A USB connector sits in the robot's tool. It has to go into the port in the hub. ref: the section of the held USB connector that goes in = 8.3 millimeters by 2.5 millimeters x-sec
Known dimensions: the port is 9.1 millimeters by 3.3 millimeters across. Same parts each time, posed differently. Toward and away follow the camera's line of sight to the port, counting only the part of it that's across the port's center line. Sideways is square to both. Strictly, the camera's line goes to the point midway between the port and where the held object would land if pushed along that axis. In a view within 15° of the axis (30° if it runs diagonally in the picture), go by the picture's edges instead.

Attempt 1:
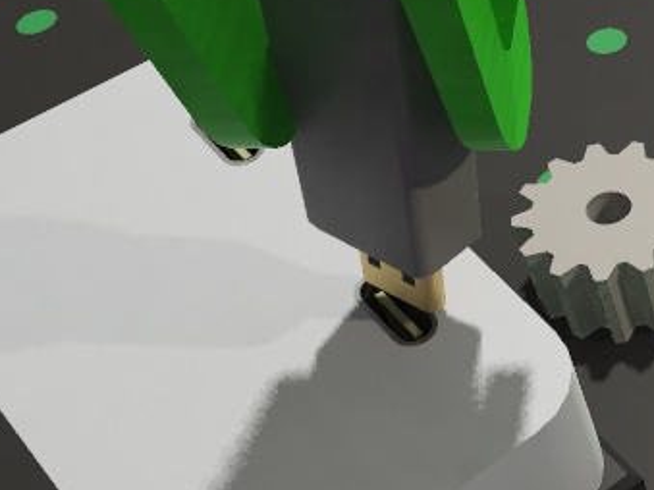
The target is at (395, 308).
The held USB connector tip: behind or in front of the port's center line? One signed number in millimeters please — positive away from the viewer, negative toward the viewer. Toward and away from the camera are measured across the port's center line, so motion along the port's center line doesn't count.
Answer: +1
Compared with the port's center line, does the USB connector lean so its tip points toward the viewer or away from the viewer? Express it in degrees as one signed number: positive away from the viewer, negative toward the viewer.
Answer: -3
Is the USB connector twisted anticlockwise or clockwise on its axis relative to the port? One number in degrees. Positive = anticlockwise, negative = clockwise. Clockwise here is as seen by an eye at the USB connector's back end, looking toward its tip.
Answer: +19
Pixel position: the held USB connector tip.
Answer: (405, 290)
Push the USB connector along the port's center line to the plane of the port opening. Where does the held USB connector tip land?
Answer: (408, 298)

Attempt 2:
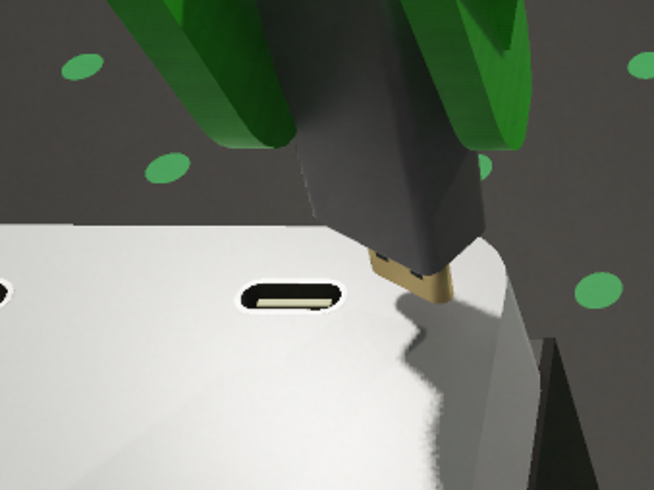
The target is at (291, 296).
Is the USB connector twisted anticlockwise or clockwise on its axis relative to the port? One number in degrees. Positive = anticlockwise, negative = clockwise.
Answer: -28
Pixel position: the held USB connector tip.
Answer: (413, 282)
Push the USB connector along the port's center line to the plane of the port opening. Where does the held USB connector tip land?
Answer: (420, 298)

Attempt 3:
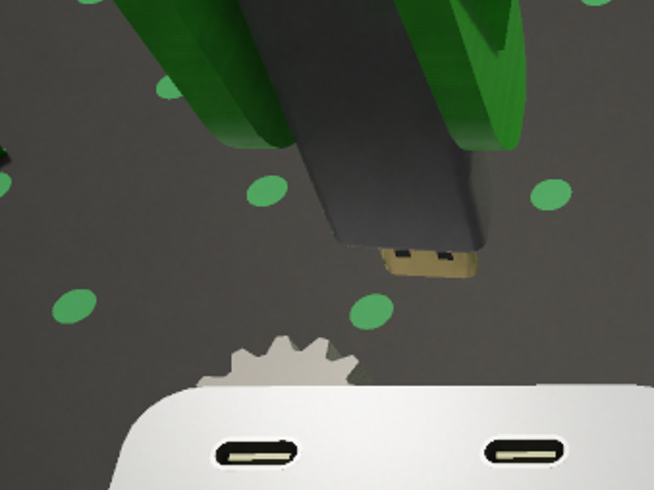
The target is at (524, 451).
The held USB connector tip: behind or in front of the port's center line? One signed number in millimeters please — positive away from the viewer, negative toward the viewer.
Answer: +4
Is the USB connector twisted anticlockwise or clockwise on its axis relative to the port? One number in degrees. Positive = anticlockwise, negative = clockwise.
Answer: 0
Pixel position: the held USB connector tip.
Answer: (433, 267)
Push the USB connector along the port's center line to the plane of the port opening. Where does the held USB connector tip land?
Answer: (506, 429)

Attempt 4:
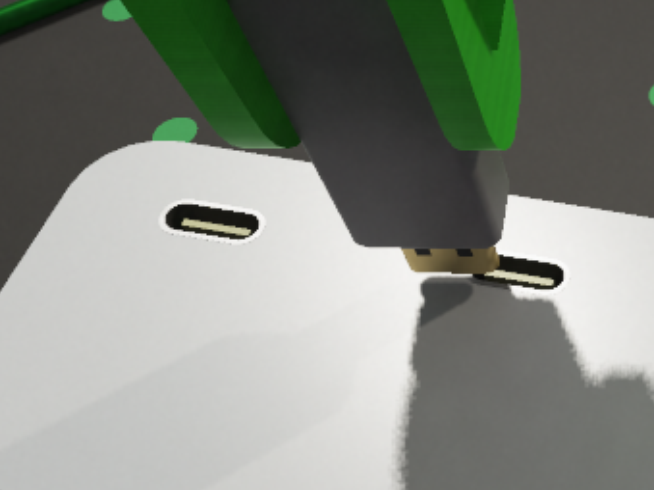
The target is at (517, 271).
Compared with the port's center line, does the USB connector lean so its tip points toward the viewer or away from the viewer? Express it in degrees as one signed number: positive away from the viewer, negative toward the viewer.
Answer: 0
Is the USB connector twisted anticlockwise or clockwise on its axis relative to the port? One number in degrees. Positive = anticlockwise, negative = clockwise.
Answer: +11
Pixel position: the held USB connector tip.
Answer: (455, 264)
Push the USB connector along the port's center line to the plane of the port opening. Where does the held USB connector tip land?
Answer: (459, 274)

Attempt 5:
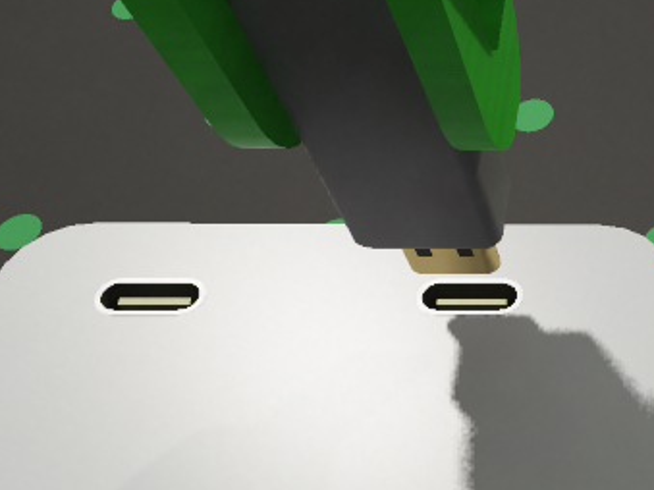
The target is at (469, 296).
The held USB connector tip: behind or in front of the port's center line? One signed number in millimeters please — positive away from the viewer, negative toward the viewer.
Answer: 0
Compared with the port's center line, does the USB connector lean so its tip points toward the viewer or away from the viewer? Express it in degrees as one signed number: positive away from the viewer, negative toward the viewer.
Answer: 0
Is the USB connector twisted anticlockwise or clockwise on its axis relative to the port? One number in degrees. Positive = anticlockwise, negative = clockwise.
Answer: 0
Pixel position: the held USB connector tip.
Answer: (456, 264)
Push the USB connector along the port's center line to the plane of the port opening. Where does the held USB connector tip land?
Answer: (469, 296)

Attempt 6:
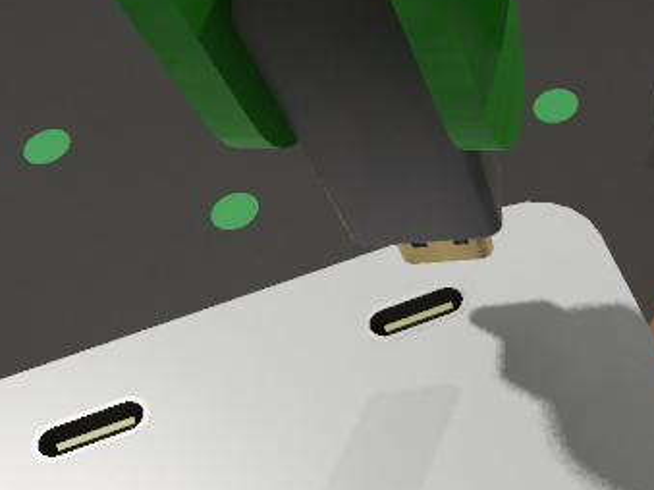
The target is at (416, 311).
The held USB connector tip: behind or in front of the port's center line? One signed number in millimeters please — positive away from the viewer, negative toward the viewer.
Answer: 0
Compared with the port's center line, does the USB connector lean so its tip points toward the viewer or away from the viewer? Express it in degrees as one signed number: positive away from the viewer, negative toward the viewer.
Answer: +5
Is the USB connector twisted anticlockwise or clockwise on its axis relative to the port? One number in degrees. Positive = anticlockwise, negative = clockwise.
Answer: -19
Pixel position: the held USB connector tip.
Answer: (448, 251)
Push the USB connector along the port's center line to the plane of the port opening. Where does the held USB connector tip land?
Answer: (466, 292)

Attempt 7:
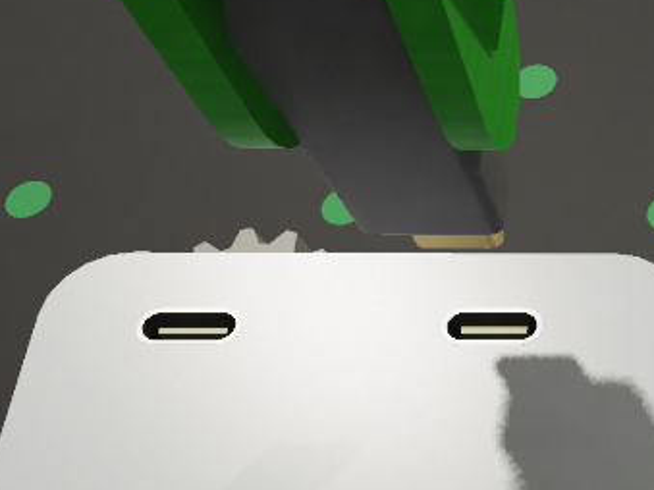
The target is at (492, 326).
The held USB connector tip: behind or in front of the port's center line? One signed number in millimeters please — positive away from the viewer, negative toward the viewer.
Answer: +3
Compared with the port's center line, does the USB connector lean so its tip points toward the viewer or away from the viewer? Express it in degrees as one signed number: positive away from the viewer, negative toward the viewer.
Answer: +5
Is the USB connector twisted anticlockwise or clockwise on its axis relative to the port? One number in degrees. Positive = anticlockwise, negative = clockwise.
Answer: 0
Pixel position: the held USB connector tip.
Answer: (459, 237)
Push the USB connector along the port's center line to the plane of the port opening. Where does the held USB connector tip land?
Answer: (489, 302)

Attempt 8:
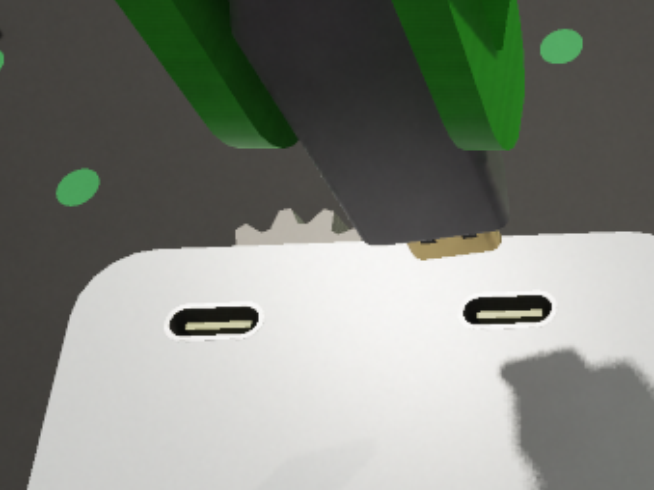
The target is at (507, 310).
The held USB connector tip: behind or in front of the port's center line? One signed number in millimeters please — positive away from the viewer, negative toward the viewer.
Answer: +2
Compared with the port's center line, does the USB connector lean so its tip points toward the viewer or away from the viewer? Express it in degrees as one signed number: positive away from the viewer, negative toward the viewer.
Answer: +2
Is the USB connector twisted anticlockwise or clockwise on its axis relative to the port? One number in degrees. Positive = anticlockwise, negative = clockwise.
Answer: +9
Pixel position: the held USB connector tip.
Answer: (457, 245)
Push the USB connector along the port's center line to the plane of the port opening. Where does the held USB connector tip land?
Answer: (492, 303)
